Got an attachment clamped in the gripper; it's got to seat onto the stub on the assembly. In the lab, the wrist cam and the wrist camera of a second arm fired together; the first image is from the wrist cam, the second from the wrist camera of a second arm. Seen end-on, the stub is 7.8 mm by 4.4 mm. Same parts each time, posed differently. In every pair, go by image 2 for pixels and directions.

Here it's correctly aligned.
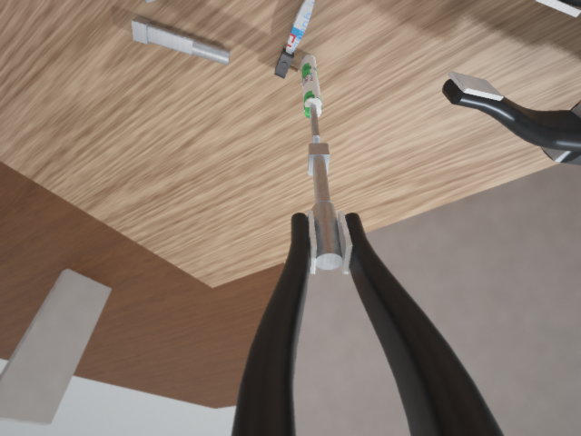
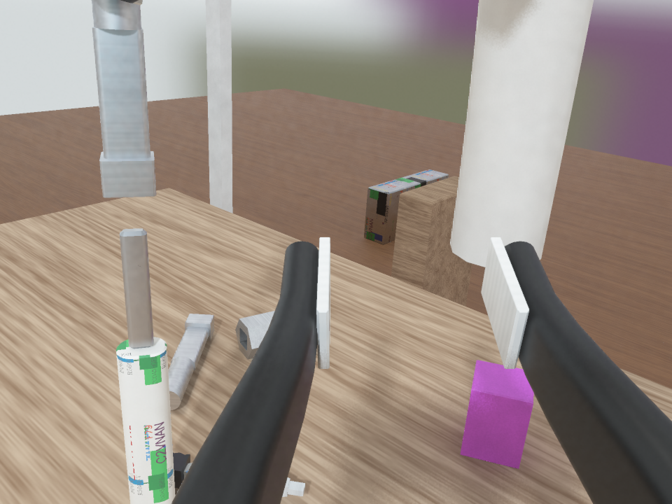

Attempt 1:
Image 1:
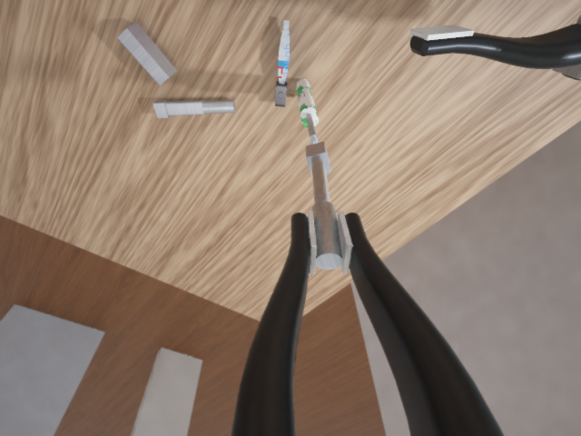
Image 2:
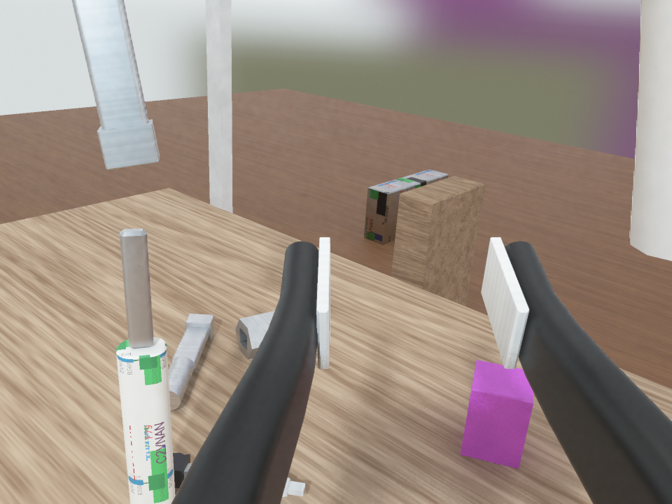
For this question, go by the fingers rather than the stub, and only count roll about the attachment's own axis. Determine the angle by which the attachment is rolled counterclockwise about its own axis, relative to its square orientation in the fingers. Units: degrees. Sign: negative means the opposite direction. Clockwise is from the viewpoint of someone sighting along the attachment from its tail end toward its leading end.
17

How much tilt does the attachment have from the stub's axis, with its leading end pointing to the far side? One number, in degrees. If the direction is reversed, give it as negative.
-4
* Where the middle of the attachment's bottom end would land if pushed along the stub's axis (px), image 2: [138, 230]

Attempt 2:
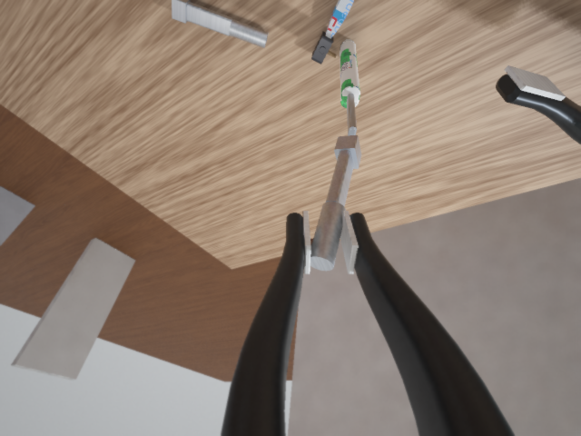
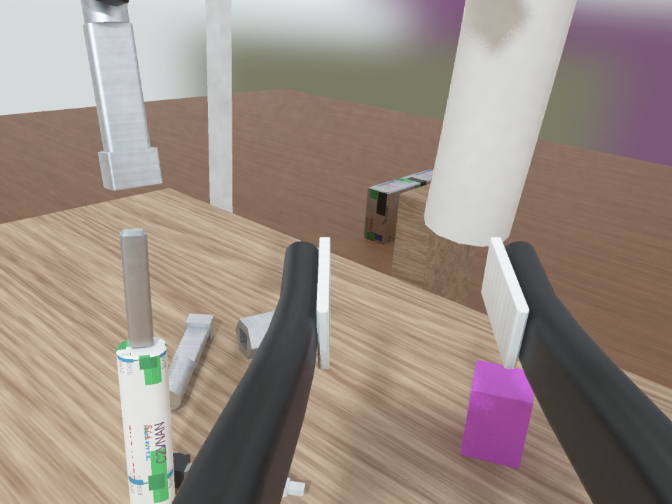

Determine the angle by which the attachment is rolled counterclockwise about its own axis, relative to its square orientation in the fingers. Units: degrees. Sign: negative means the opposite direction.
19

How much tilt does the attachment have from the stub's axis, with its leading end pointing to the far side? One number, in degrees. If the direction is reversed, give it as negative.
-11
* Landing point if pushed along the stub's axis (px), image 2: [136, 227]

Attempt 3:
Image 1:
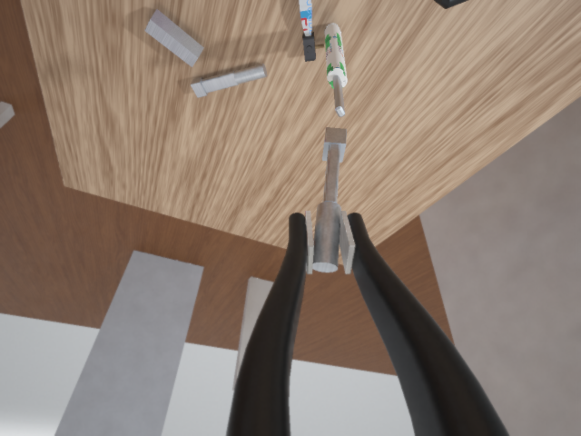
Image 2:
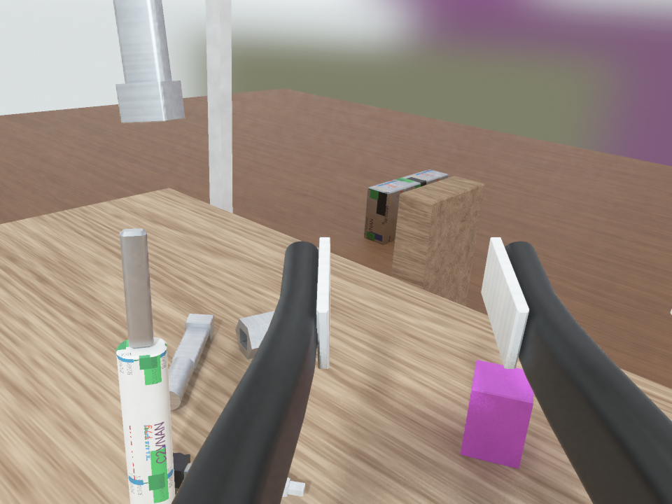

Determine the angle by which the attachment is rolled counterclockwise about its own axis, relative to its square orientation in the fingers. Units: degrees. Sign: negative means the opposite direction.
1

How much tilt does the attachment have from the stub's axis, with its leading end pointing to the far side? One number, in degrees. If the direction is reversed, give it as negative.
-9
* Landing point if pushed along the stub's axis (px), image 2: [159, 227]
